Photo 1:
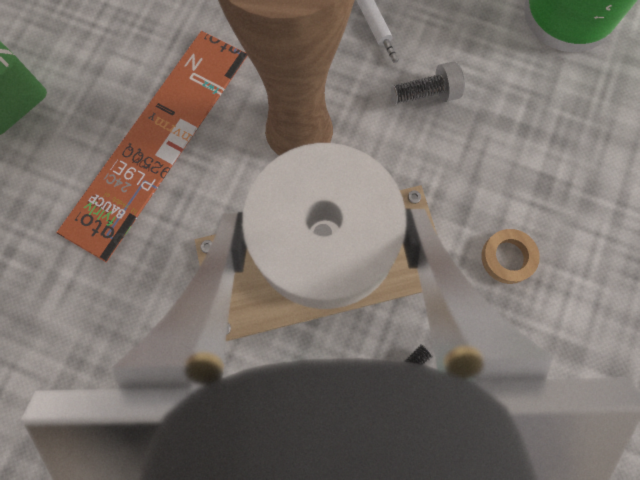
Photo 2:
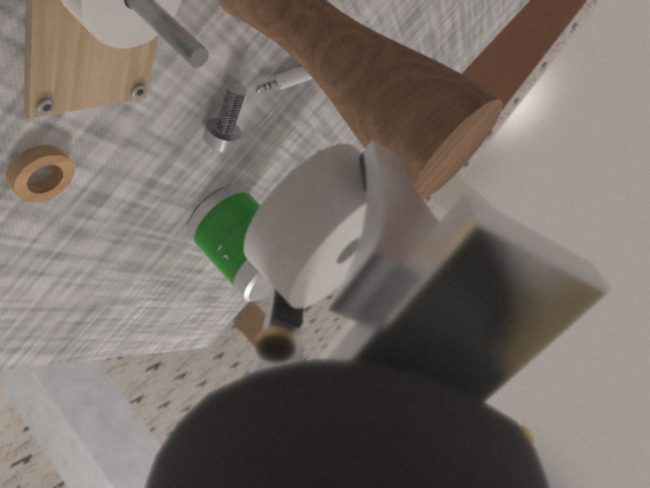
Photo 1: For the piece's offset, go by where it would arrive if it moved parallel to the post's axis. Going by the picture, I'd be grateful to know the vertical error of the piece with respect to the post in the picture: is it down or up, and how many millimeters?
Down, 20 mm
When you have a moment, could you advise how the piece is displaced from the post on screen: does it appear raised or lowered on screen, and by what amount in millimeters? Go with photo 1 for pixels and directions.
Lowered, 20 mm
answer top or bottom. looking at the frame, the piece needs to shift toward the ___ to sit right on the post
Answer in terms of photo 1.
top
